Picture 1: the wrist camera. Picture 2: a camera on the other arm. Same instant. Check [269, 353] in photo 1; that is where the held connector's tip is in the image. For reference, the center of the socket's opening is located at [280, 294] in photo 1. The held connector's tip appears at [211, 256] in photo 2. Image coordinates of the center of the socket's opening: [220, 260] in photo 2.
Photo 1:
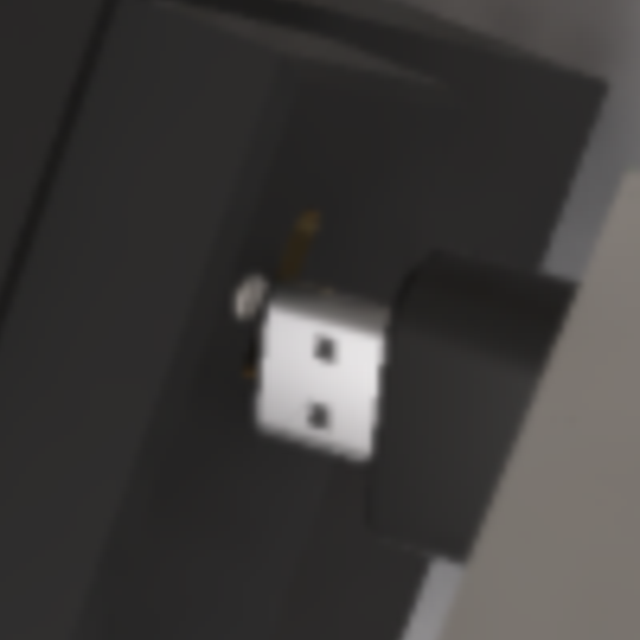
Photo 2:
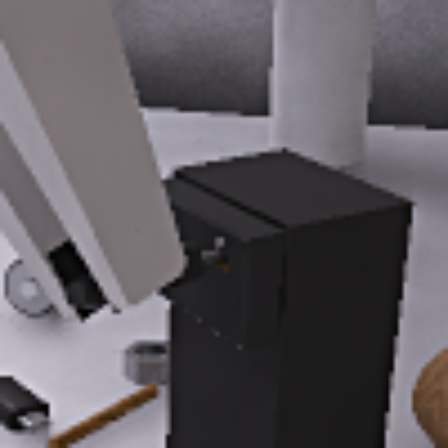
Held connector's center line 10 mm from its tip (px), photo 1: [462, 408]
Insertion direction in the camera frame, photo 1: [-0.91, -0.36, 0.19]
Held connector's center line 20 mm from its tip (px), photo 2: [138, 276]
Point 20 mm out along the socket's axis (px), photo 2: [141, 276]
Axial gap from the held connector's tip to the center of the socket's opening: 0.0005 m
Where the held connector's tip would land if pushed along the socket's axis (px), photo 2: [213, 256]
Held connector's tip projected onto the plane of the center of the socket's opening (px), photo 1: [259, 349]

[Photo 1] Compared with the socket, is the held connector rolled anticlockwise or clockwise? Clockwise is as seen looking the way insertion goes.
Anticlockwise

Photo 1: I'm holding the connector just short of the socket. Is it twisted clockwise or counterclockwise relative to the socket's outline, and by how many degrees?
Counterclockwise, 23 degrees.

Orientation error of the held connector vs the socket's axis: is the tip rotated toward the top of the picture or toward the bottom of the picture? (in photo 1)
Down

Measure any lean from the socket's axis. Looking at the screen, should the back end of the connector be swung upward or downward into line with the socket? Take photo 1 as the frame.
downward

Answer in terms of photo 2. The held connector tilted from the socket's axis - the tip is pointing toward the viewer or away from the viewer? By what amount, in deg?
6 degrees away

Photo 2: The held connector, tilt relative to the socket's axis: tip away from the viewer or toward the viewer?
Away
